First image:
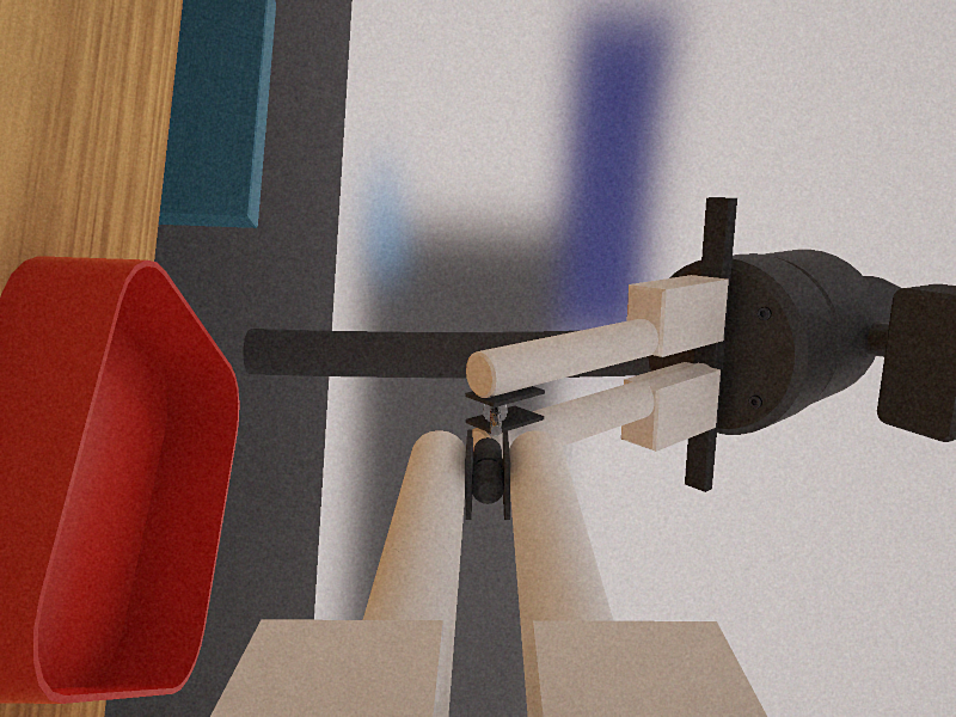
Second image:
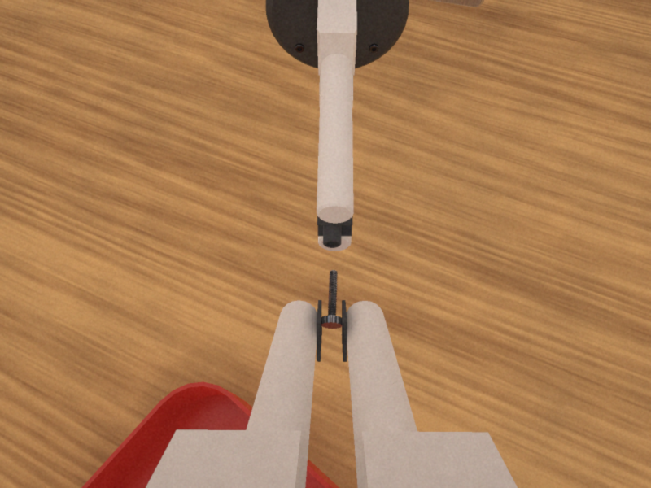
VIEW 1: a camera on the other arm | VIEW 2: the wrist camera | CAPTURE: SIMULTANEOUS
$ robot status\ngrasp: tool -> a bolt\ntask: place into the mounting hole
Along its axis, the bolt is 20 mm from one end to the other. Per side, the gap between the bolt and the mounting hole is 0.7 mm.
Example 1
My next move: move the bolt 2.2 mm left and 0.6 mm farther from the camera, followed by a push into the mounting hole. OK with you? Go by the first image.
Yes. It's already straight, so go ahead.
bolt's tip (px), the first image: [495, 431]
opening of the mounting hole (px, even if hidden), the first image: [487, 450]
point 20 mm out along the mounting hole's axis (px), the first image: [487, 423]
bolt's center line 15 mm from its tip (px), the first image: [495, 414]
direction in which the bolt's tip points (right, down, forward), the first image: [-0.01, 0.22, -0.98]
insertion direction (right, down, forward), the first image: [-0.01, 0.24, -0.97]
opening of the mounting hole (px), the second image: [332, 244]
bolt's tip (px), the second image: [333, 271]
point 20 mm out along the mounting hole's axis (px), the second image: [331, 294]
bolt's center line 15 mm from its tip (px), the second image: [332, 311]
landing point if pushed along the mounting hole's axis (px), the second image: [333, 241]
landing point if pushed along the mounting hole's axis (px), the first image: [496, 447]
